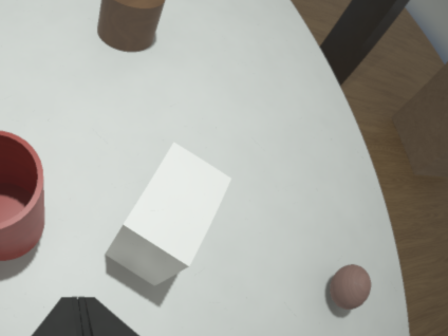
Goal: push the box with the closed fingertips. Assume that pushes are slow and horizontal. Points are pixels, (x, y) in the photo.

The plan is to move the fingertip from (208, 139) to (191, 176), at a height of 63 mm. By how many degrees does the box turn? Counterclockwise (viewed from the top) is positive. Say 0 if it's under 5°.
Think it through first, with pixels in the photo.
In the photo, it goes mostly down.
The center of mass is at (164, 219). Projected to the push's height, it's at (176, 206).
The push's line passes through the center of mass.
Pushing down, through the center of mass, slides it with almost no turn.
Answer: 0
